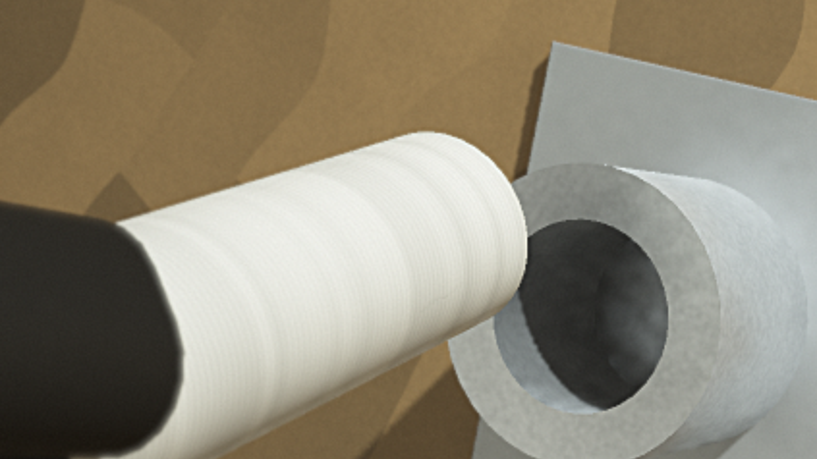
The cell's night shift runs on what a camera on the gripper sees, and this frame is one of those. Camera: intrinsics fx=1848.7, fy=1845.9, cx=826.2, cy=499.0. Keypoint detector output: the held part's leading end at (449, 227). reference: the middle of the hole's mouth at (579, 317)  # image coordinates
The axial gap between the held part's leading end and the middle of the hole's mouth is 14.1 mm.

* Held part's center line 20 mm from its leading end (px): (324, 278)
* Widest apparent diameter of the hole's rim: 195 px
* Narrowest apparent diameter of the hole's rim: 174 px
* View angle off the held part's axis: 32°
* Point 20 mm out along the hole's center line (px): (475, 320)
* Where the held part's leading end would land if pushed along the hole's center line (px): (524, 231)

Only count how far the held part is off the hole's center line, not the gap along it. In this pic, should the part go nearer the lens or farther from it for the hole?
Nearer

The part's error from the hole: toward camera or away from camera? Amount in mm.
Away from camera, 5.8 mm.

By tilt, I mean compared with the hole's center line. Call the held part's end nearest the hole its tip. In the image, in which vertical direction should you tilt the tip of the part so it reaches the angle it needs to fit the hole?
Down

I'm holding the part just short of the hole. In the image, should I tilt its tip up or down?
Down

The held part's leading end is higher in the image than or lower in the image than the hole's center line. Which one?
Higher

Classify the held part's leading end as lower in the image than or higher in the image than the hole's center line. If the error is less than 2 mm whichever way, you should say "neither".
Higher

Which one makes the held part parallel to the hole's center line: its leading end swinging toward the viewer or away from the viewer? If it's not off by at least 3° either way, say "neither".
neither
